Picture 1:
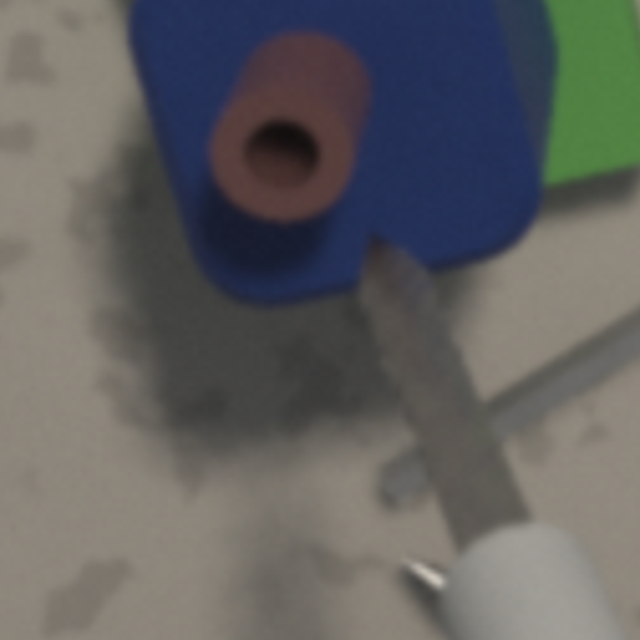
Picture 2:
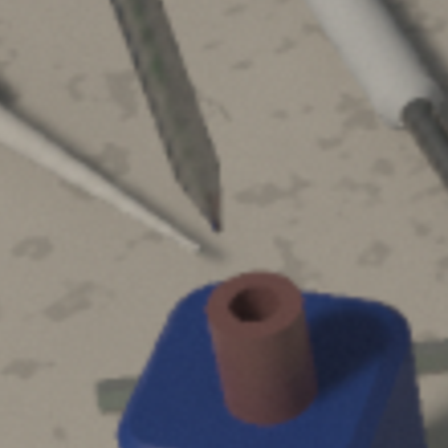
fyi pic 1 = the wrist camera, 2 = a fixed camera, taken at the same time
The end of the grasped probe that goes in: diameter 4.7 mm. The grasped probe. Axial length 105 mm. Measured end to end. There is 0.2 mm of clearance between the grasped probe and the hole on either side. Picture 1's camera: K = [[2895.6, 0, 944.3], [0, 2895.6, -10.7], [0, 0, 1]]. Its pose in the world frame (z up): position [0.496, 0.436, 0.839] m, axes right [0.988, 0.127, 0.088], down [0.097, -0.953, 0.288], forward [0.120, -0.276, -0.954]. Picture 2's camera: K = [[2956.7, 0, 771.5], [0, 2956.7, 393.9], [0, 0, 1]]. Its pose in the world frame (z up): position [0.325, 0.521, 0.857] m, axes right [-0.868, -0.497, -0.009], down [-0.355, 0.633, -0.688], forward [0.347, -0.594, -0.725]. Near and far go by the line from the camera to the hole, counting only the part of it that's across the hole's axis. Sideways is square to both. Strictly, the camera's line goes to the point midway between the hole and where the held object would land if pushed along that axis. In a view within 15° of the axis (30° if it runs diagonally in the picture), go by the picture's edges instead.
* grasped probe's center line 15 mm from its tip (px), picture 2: (172, 101)
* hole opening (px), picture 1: (282, 154)
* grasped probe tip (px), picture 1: (373, 236)

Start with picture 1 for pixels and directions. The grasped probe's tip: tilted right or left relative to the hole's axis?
left

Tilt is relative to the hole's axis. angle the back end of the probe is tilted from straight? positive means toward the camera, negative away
-2°

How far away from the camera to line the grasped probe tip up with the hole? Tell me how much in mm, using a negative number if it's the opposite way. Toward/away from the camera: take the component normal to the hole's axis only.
-2.4

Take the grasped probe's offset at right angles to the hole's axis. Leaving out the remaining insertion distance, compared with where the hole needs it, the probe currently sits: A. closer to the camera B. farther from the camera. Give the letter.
B
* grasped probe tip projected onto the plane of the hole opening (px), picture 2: (224, 256)

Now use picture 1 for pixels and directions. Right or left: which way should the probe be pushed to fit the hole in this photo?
It should be pushed to the left.

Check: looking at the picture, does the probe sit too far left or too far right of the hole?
Too far right
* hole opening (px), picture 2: (254, 304)
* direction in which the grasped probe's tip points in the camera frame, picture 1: [-0.36, -0.40, 0.84]
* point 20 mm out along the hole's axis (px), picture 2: (226, 155)
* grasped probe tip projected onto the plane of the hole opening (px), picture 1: (378, 218)
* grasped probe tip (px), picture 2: (219, 231)
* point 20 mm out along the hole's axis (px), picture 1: (240, 264)
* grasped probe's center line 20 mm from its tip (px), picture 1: (435, 389)

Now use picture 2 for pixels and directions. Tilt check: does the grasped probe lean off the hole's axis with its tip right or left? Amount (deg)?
8° right

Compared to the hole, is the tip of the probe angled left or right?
Right.

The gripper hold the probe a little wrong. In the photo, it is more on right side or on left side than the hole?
Left side

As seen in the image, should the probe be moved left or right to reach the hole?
Right
